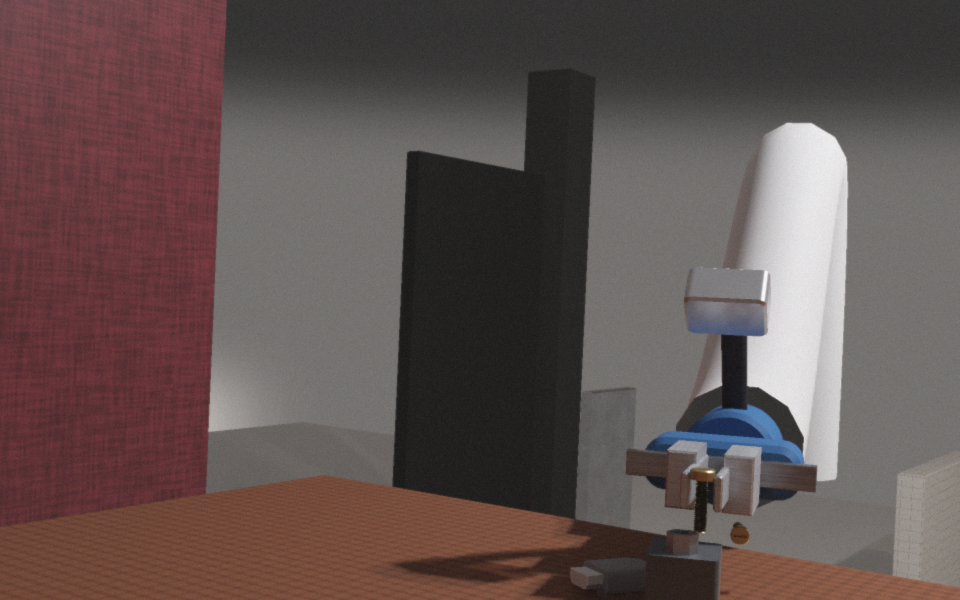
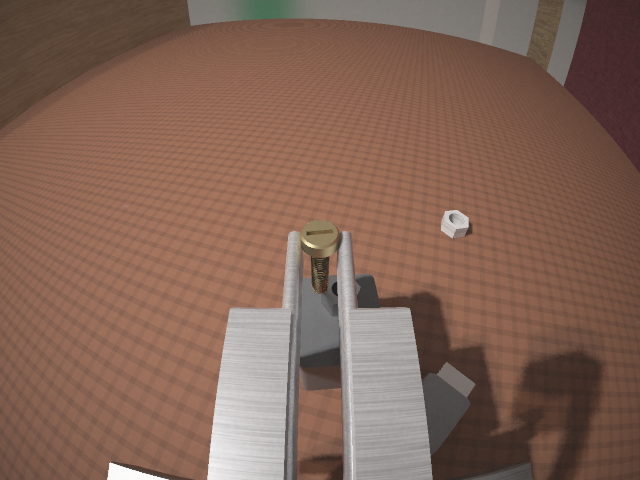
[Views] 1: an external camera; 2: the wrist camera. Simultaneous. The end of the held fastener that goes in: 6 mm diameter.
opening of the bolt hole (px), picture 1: [682, 532]
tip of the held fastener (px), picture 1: [699, 531]
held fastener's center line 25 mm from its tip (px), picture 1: [702, 476]
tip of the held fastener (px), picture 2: [320, 287]
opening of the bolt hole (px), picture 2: [341, 288]
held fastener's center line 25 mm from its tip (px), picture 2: [320, 240]
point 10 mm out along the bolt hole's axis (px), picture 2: [342, 272]
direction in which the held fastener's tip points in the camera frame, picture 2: [0.00, 0.67, 0.74]
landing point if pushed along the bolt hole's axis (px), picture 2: [320, 289]
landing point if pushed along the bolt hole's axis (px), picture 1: [699, 534]

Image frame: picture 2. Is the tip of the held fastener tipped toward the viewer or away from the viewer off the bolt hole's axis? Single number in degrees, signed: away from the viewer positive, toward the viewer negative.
0

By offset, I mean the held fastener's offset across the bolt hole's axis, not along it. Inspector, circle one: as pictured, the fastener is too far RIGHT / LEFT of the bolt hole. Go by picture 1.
Right

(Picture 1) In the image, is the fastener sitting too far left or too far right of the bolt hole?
Right
